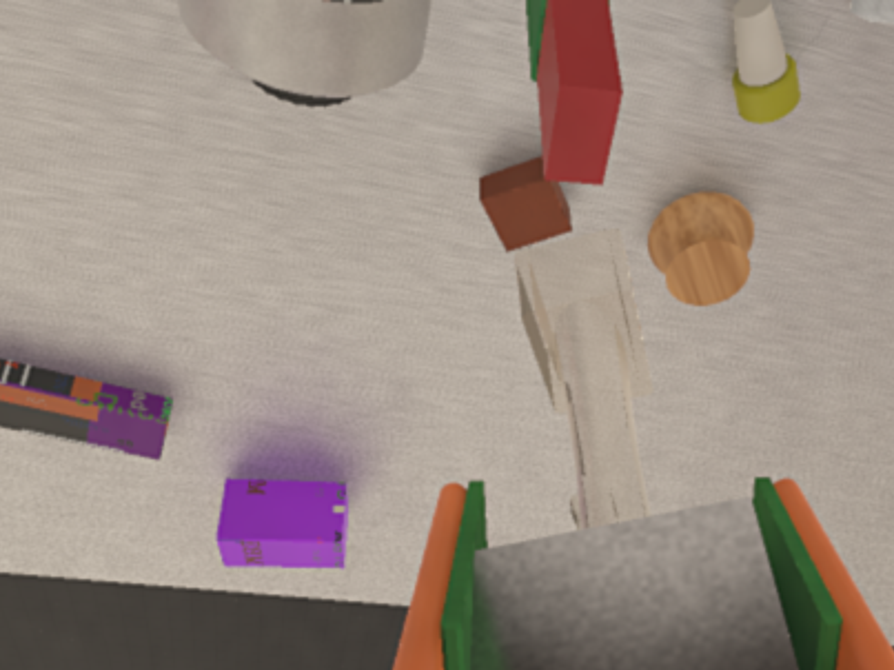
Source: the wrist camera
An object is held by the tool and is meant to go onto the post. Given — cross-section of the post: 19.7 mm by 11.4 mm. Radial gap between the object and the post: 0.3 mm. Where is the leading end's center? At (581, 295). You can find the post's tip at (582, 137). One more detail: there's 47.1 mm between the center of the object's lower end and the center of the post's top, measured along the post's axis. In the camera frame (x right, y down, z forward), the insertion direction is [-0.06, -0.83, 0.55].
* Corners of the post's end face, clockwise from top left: (559, 85), (623, 92), (602, 185), (544, 180)
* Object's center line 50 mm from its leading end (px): (626, 583)
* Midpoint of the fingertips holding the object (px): (618, 526)
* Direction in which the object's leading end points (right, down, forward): [-0.11, -0.86, 0.50]
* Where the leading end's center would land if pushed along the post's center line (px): (563, 111)
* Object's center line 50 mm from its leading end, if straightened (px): (609, 574)
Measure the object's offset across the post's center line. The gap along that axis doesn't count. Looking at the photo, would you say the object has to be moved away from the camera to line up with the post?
Yes
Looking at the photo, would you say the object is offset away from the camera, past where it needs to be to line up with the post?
No
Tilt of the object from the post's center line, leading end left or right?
Left
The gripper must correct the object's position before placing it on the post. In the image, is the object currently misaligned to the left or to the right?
To the left
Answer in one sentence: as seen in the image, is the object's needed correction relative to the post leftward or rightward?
Its needed correction is rightward.
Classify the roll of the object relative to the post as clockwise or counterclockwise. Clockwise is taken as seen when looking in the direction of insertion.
Counterclockwise
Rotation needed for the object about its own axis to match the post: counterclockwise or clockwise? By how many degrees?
Clockwise, 21°
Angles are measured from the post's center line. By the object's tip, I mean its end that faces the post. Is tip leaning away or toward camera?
toward
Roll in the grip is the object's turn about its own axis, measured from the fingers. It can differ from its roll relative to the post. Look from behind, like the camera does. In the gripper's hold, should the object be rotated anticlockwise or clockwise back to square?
It should be rotated clockwise by 12 degrees.
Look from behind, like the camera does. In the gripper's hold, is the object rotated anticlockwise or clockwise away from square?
It's rotated anticlockwise by 12 degrees.
